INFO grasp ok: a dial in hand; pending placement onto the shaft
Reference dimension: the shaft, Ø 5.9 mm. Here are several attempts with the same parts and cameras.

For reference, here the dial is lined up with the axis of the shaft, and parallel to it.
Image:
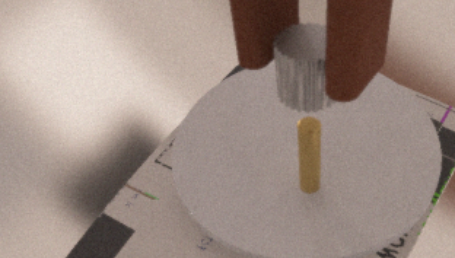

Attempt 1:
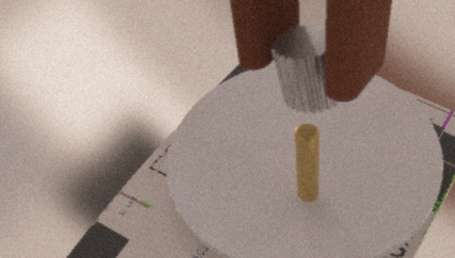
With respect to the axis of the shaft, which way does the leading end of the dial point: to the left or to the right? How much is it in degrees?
8° right
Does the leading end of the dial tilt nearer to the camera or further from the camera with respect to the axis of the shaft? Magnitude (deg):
4° nearer
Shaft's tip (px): [306, 130]

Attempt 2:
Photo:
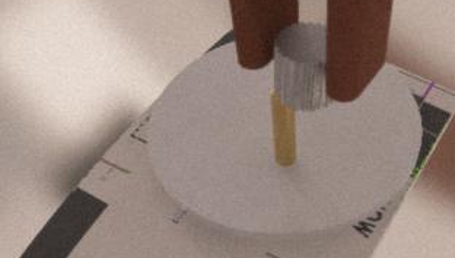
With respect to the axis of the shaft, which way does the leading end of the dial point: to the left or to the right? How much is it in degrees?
2° left
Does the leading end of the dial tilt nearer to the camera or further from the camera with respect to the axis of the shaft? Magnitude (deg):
3° further
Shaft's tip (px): [282, 92]

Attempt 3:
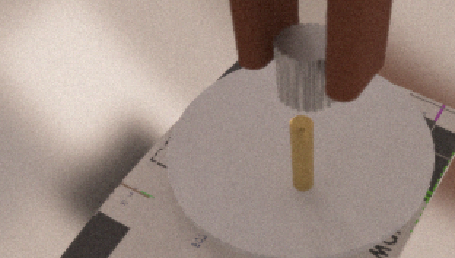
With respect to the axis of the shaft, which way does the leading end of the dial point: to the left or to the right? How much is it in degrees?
0°
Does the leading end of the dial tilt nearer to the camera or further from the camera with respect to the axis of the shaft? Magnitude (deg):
0°
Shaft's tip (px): [301, 121]

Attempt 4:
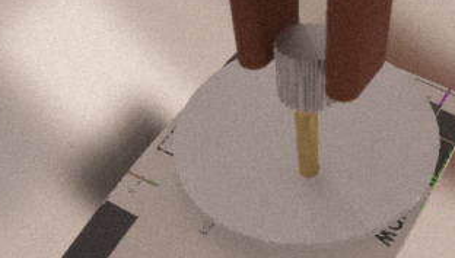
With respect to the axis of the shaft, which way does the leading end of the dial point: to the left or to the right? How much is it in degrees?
1° left
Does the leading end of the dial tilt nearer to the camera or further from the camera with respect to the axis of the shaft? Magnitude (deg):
2° nearer
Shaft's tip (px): [305, 109]
